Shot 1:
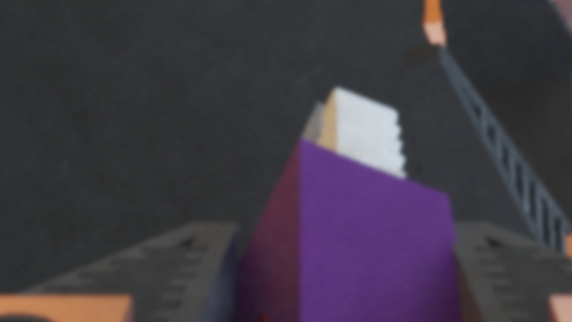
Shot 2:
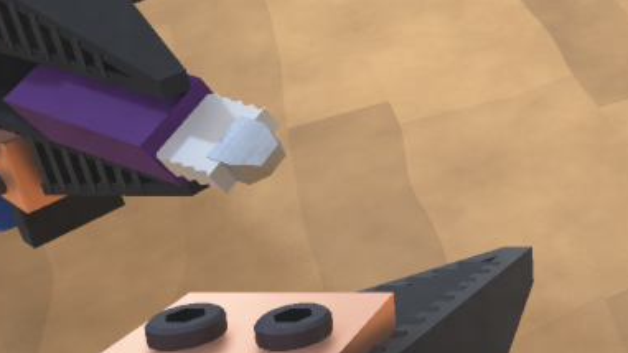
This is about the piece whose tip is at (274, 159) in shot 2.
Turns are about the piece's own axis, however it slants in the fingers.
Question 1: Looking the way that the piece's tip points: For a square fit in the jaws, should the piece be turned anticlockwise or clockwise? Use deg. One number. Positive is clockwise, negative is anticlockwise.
-24
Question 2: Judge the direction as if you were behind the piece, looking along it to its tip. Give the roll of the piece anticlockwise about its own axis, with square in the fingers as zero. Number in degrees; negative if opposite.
-24
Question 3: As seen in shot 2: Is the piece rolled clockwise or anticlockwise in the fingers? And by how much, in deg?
anticlockwise, 24 deg
